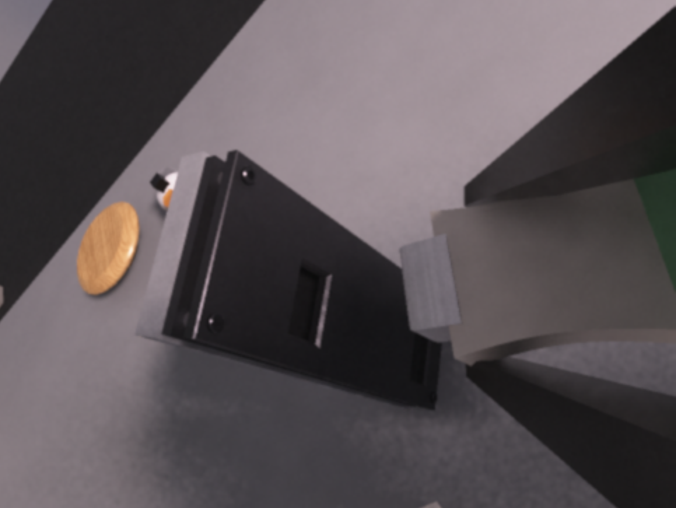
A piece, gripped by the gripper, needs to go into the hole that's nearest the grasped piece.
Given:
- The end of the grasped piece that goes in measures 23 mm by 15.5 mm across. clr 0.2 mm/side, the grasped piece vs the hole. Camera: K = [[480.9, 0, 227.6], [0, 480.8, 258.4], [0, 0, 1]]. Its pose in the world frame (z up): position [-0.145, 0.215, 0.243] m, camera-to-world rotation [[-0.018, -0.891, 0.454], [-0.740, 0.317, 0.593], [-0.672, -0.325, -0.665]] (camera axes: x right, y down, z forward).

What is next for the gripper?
Tilt the piece's rear end 14 deg toward the bottom of the picture and 3 deg nearer to the camera, pivoting on its tip. Move the piece 3.7 mm toward the bottom of the picture and 3.2 mm further from the camera. Then guide it straight in.

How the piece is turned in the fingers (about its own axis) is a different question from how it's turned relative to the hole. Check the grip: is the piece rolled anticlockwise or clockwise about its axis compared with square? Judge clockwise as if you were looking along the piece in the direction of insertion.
Clockwise

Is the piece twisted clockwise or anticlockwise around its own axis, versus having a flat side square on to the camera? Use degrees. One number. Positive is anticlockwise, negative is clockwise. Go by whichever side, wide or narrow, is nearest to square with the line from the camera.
-19

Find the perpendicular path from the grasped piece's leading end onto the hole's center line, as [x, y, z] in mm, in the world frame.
[-2.7, 0.9, -4.0]

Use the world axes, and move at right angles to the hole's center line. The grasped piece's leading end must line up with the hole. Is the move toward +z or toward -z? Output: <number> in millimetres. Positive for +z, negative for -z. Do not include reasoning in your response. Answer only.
-4.0

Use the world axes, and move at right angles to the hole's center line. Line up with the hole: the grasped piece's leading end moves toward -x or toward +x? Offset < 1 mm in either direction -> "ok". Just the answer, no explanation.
-x

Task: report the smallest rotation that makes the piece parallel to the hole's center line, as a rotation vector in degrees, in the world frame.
[0, 0, -14]
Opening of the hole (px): (310, 303)
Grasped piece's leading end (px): (416, 295)
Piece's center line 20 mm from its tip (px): (498, 278)
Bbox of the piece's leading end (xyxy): [399, 249, 433, 340]
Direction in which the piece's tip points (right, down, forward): [-0.74, 0.25, 0.63]
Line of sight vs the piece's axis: 71 deg
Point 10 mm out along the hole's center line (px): (337, 304)
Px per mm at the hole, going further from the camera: 1.8
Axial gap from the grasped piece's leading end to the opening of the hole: 36.0 mm
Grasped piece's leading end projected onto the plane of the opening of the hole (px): (305, 291)
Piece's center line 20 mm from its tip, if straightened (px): (499, 297)
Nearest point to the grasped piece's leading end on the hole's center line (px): (421, 309)
